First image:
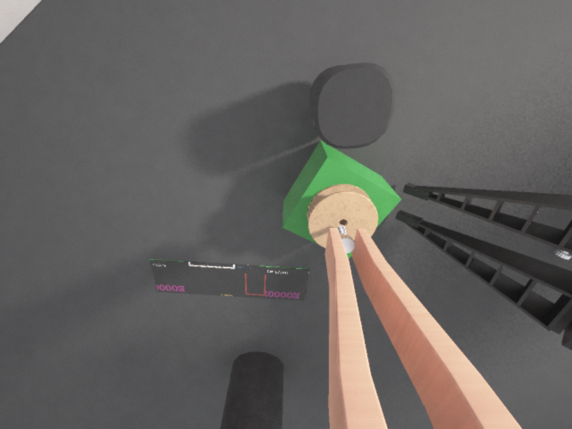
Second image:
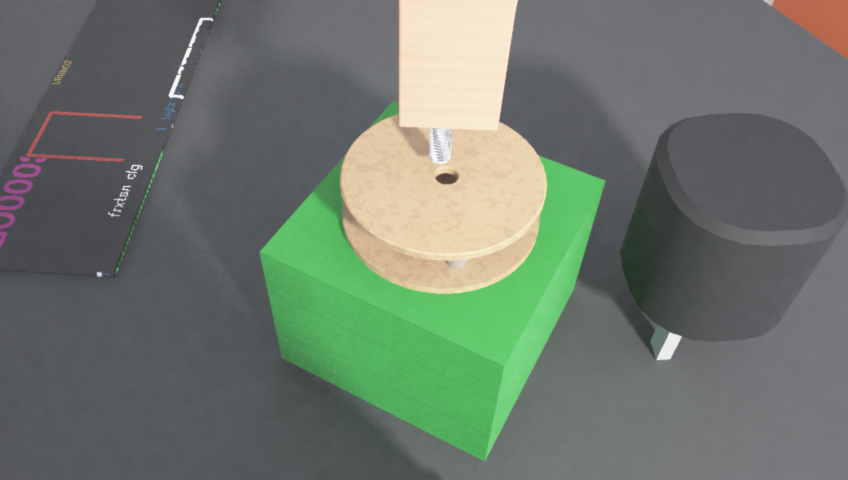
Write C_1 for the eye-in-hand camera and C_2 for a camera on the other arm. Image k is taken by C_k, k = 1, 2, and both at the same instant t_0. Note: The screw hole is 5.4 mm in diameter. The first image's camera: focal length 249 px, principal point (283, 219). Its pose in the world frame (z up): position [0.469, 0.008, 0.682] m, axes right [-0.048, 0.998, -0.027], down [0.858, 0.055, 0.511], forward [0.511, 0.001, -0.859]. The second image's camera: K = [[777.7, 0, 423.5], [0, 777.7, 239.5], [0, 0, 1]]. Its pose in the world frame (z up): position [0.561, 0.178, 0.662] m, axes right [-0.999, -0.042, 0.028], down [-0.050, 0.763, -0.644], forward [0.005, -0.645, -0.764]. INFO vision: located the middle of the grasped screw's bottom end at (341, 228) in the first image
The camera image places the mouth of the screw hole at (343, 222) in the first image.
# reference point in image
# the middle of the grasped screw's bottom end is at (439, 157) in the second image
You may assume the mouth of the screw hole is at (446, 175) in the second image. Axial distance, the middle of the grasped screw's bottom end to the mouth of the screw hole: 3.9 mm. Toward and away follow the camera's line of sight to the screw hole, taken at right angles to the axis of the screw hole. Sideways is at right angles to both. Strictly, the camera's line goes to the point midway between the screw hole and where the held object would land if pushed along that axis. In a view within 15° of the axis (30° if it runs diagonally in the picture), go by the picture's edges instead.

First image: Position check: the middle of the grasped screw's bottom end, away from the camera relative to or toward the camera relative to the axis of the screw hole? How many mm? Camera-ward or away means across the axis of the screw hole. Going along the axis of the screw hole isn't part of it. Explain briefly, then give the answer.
The first image: tip at (341, 228), screw hole at (343, 222)
The second image: tip at (439, 157), screw hole at (446, 175)
Let g be the gap along the axis, d the offset away from the first image's camera, and s the offset to the right in the first image
s ≈ -2.3 mm
In the first image it looks 2.9 mm out along the axis: 0.55 g + 0.84 d + 0.01 s = 2.9
In the second image it looks 4.0 mm out along the axis: 0.71 g - 0.31 d - 0.63 s = 4.0
Solving: g = 4.0 mm, d = 0.9 mm
So: away, 0.9 mm
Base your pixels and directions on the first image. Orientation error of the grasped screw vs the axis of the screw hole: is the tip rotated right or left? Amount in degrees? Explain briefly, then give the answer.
Tip at (341, 228)
20 mm back along its center line: (344, 245)
If it were straight, that would be at (346, 245)
The difference has a component of 1.7 px left
At about 1.66 px/mm, that's 1.7 / 1.66 = 1.0 mm
Its back end leans asin(1.0 / 20) = 3° that way, so its tip points right
So: right, 3°
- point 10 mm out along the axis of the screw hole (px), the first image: (345, 230)
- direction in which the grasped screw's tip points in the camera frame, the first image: [0.08, -0.51, 0.86]
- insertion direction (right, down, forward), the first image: [0.03, -0.51, 0.86]
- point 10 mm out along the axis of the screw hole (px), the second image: (448, 143)
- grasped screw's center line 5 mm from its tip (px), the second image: (440, 140)
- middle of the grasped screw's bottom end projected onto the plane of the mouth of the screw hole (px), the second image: (439, 169)
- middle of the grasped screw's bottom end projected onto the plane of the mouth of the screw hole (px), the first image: (340, 224)
